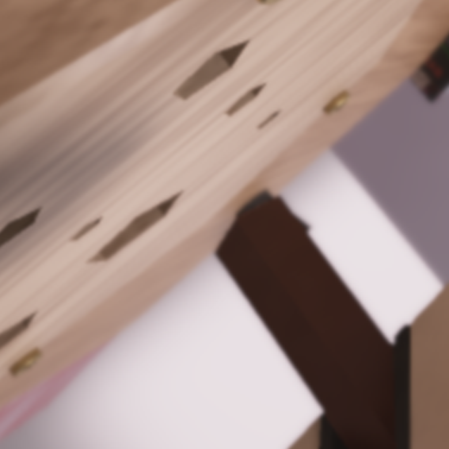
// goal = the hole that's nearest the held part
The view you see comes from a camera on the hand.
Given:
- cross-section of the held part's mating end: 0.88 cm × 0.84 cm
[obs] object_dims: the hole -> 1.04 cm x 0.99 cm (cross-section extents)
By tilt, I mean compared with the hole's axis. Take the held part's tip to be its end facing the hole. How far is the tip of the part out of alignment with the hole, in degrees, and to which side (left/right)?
2 degrees, right

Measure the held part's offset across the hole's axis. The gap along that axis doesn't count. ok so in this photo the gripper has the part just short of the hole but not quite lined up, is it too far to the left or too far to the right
too far to the left

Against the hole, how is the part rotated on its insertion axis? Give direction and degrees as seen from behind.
Anticlockwise 23°

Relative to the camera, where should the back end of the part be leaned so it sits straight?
Away from the camera

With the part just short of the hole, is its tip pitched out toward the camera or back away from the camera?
Back away from the camera
